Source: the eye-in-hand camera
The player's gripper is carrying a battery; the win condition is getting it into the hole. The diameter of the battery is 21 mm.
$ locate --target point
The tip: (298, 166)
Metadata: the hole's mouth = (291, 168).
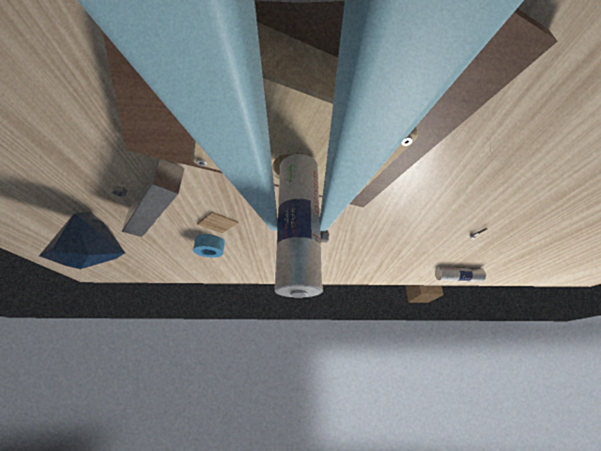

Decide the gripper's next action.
Shift the battery 4 mm left and 5 mm to the far side. Then slide it straight in.
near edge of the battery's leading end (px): (299, 153)
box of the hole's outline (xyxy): [272, 155, 309, 180]
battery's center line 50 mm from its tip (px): (298, 250)
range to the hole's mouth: 16.3 cm
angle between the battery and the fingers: 90°
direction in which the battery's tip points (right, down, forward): [0.00, -0.89, 0.45]
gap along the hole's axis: 3 mm
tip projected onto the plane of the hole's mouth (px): (298, 162)
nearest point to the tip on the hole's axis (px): (291, 172)
